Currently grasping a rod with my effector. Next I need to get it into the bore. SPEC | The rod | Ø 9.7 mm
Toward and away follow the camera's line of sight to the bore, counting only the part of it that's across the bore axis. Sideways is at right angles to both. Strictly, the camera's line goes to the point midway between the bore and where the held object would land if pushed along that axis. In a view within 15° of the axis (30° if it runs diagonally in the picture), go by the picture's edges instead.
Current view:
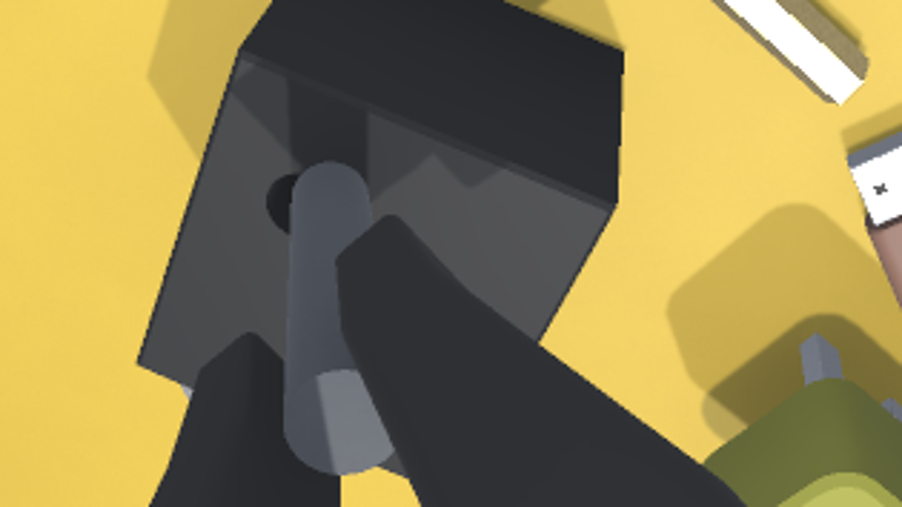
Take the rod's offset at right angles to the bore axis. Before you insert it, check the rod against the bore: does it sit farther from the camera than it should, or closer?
Closer
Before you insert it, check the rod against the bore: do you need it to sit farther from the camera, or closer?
Farther
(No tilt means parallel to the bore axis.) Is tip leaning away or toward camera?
away
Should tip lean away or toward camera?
toward
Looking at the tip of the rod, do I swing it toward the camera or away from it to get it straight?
Toward
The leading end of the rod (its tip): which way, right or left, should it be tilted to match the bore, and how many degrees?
Right, 7.9°
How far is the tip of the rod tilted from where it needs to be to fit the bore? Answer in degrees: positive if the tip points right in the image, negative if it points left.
-7.9°
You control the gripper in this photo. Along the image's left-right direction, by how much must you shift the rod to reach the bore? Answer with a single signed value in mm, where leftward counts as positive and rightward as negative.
+2.7 mm
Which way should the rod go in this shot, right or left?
It should go left.
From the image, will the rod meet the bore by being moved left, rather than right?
Yes
